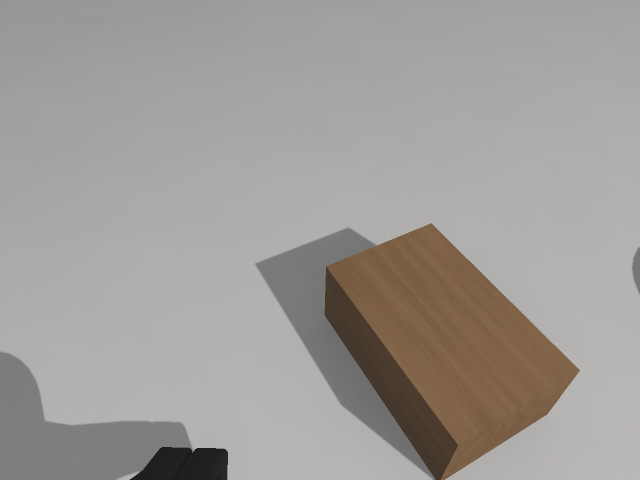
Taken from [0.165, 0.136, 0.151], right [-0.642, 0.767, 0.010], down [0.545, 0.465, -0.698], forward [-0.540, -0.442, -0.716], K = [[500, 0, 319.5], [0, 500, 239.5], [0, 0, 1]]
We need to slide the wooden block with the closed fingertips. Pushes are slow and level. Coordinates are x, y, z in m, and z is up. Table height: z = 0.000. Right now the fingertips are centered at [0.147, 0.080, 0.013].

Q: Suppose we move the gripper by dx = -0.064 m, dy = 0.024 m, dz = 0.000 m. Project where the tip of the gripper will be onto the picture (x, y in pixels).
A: [401, 354]

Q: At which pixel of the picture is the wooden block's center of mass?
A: [434, 339]

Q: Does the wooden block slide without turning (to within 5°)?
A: Yes.

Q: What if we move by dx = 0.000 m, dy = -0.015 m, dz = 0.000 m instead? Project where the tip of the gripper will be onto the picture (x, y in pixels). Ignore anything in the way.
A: [157, 429]

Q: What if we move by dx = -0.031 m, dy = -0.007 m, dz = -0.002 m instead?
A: [258, 374]

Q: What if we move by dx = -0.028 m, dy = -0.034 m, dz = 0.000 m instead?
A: [192, 329]

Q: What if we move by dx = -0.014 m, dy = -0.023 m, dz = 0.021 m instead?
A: [163, 339]
